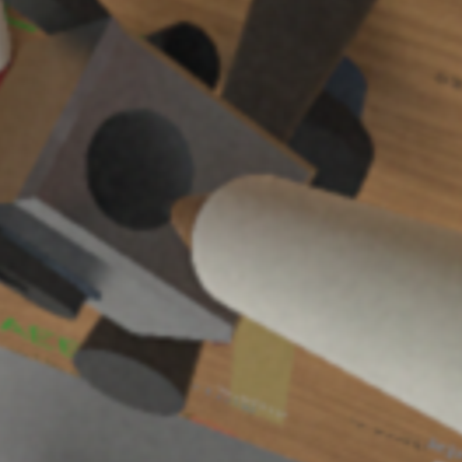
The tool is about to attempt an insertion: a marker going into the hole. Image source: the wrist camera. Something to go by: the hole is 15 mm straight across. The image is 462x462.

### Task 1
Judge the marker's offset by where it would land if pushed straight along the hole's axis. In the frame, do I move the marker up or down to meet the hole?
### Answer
up
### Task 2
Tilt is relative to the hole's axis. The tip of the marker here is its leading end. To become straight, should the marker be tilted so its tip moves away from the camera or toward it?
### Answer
It should be tilted so its tip moves toward the camera.
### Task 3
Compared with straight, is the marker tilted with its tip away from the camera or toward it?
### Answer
It's tilted with its tip away from the camera.
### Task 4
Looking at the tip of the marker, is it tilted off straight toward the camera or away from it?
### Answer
Away
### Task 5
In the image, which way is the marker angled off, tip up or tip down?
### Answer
Tip up
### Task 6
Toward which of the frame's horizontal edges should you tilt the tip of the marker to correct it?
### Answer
Toward the bottom edge
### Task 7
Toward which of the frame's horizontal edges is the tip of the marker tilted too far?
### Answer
Toward the top edge
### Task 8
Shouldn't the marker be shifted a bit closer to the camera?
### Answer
No
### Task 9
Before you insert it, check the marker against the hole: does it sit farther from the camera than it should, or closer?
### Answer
Closer
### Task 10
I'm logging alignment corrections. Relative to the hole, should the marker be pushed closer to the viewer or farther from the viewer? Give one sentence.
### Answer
It should be pushed farther from the viewer.
